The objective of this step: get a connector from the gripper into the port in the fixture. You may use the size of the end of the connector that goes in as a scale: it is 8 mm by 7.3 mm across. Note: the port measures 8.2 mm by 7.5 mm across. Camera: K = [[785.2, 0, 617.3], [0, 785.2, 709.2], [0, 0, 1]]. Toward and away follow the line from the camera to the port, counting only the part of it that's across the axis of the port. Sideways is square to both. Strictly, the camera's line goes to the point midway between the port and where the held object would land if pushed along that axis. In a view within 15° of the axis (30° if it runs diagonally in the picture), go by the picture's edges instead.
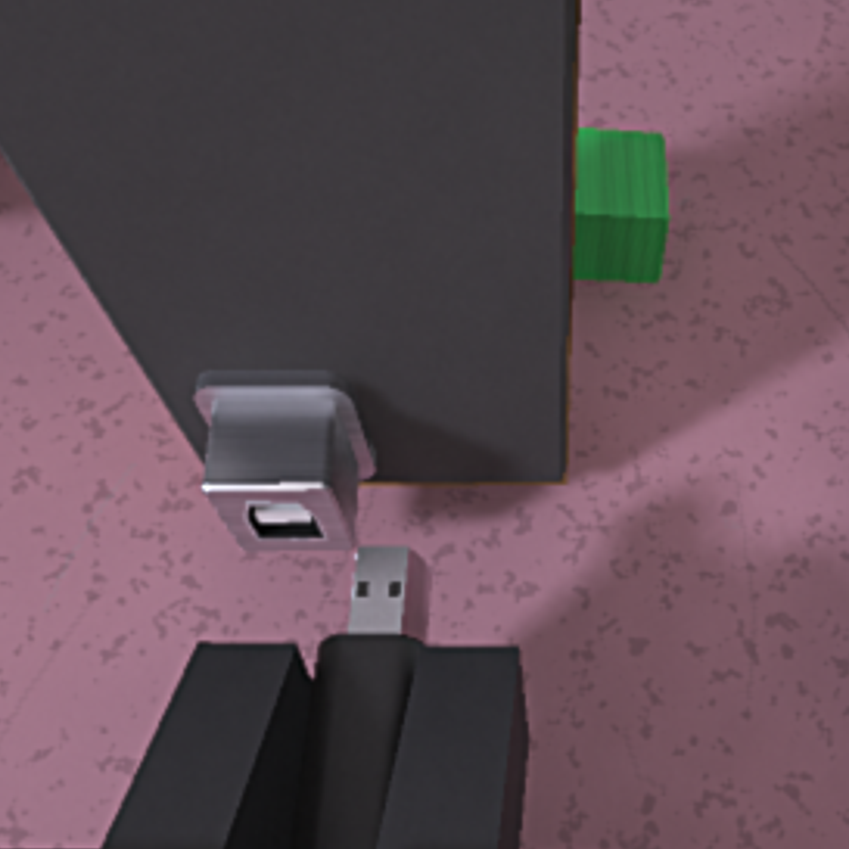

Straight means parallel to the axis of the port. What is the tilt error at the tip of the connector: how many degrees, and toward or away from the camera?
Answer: 2° toward the camera
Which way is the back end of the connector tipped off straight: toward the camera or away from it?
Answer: The back end is tipped away from the camera.
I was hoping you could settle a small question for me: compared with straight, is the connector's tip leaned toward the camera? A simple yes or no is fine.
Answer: Yes
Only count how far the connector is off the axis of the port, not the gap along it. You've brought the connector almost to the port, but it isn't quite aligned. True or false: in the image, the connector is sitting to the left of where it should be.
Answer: False
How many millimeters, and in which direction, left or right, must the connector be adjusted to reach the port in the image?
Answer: 12.6 mm, left
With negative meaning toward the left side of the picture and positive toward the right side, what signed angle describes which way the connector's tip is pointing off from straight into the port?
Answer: +3°
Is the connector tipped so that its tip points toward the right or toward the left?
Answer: Its tip points toward the right.
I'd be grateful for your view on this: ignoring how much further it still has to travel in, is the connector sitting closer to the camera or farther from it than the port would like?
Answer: closer
